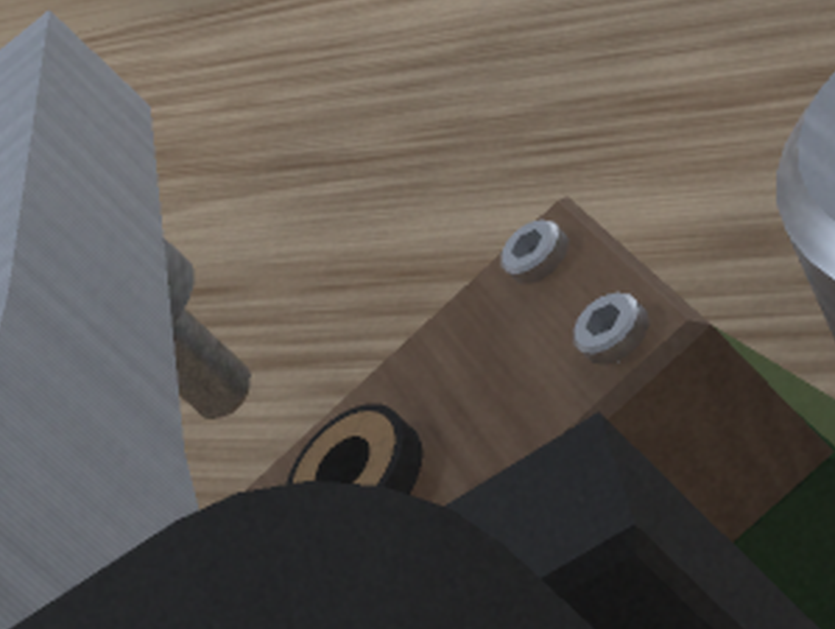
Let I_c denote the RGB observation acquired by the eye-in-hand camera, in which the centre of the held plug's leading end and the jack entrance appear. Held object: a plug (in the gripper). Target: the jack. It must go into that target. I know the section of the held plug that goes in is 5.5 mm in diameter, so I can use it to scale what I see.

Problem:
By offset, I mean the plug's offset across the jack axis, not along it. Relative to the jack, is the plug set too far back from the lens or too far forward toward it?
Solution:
Too far back from the lens, 1.2 mm.
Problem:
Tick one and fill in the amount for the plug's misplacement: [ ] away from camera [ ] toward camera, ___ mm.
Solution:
Away from camera, 1.2 mm
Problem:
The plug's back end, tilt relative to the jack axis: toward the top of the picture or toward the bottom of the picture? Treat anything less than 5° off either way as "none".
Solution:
none
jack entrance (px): (342, 466)
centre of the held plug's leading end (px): (231, 397)
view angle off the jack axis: 57°
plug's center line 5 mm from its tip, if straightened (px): (190, 359)
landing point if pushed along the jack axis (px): (319, 479)
